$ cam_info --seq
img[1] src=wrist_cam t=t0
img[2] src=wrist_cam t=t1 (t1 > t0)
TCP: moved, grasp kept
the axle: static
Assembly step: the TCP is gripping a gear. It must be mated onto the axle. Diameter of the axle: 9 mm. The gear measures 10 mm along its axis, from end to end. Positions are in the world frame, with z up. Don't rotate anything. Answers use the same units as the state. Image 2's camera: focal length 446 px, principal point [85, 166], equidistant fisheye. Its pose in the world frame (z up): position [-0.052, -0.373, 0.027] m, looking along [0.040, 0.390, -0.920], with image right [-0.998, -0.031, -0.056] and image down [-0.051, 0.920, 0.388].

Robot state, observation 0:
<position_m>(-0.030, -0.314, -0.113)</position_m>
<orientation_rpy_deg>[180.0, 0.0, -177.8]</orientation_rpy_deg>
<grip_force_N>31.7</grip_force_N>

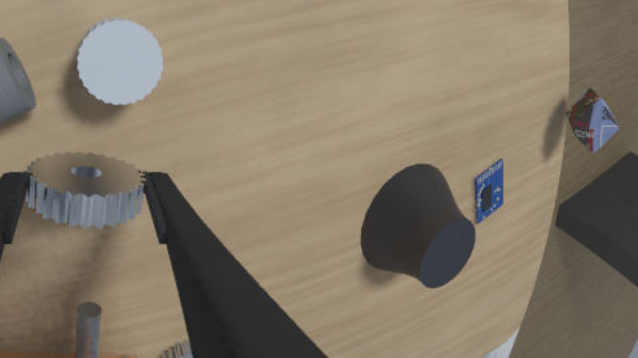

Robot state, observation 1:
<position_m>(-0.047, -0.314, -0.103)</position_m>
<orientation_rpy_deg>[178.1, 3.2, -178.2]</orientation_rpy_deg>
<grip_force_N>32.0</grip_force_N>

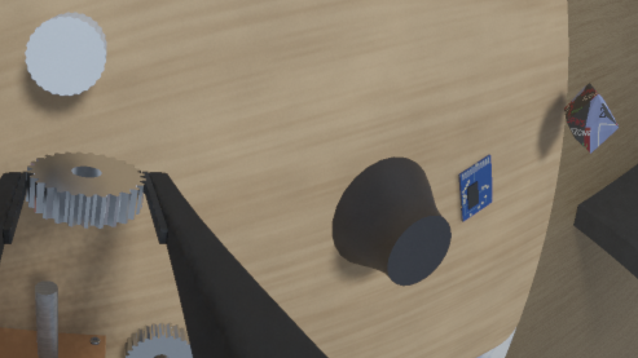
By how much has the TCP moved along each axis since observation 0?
(-0.017, 0.000, 0.010)

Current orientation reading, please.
[178.1, 3.2, -178.2]
